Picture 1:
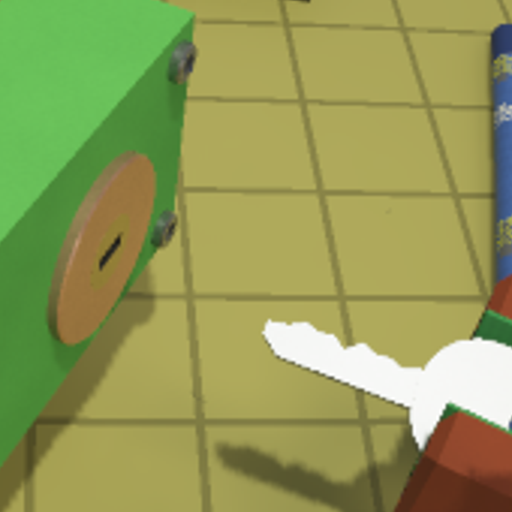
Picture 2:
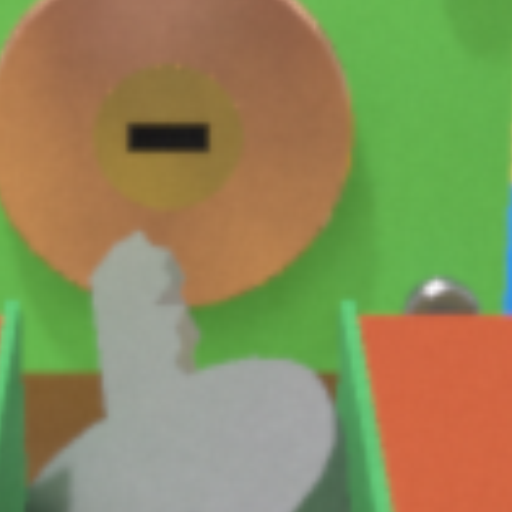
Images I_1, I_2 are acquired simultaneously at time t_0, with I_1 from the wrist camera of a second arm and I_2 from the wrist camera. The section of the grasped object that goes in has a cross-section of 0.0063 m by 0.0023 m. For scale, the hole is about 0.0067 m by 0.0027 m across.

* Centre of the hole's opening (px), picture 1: (110, 251)
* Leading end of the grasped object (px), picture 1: (265, 328)
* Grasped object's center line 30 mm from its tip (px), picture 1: (460, 405)
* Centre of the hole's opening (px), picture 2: (168, 137)
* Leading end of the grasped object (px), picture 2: (135, 250)
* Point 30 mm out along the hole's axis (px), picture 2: (165, 269)
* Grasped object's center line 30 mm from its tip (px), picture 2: (173, 475)
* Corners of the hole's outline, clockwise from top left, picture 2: (127, 121), (209, 121), (209, 153), (127, 153)
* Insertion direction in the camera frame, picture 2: [0.00, -0.34, 0.94]
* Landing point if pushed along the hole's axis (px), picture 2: (142, 137)
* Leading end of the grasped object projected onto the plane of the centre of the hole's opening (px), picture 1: (103, 260)
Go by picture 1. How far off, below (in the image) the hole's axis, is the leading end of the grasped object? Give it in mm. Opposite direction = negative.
1.6
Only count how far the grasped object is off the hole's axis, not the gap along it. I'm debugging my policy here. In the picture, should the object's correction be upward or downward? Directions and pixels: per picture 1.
Upward
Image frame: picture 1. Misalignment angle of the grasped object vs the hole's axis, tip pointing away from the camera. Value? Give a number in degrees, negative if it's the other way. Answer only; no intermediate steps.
-7
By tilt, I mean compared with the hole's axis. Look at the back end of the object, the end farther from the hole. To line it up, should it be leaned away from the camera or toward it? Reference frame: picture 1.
Toward it
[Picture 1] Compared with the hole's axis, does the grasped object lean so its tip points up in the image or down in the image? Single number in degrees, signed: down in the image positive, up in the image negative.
1
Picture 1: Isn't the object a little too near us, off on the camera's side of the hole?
Yes
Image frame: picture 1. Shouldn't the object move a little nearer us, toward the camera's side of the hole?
No
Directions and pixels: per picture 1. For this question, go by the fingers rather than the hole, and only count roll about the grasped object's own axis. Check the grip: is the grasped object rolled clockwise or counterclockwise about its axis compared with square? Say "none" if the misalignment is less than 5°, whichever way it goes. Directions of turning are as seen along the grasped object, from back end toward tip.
Counterclockwise
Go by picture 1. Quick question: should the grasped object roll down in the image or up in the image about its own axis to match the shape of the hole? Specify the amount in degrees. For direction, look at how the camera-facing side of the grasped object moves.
Up, 27°
